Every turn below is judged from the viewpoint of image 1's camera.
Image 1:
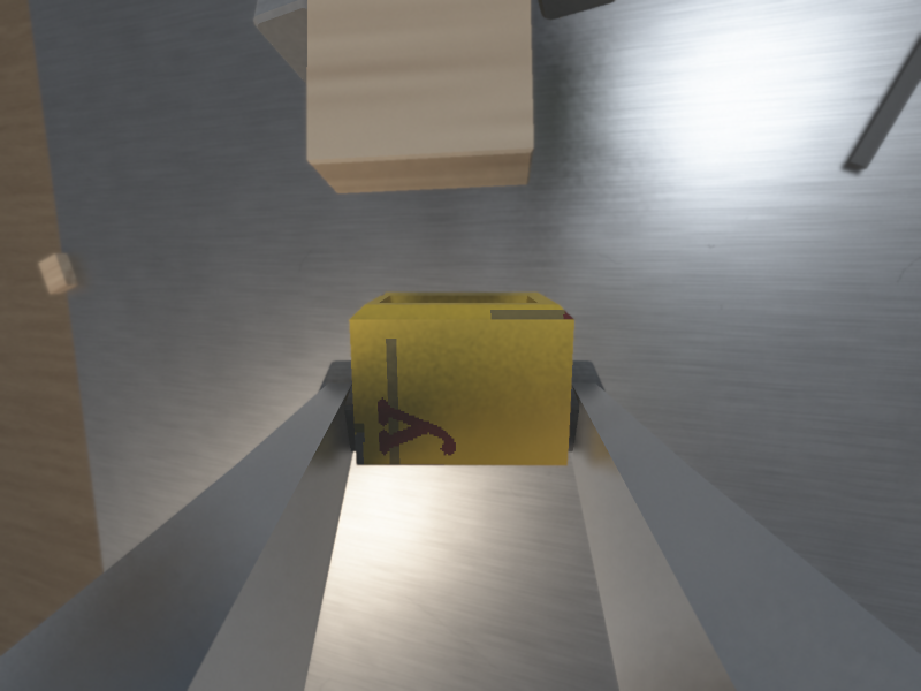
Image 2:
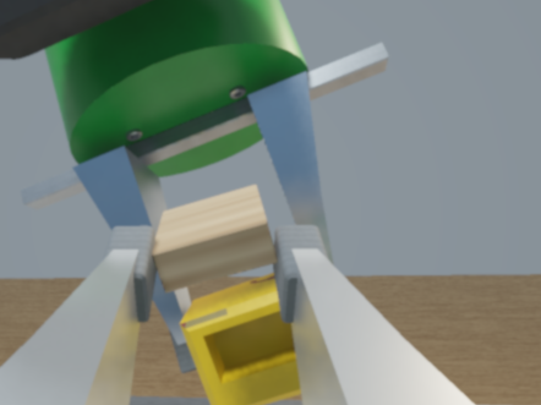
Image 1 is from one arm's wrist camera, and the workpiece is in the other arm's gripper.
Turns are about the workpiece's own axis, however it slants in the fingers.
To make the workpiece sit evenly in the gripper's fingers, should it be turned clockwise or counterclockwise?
Counterclockwise
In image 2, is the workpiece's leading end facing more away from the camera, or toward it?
Away
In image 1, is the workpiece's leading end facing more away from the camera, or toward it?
Toward
